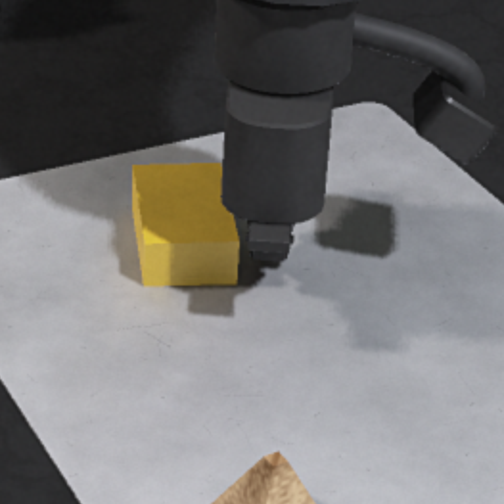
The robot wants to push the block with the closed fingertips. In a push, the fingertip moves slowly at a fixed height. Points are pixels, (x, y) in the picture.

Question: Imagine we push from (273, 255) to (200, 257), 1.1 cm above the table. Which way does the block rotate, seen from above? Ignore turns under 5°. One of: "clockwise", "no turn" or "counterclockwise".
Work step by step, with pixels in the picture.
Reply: In the picture, it goes mostly left.
The center of mass is at (183, 222).
The push's line passes below the center of mass.
Pushing left, below the center of mass, turns it clockwise.
Answer: clockwise
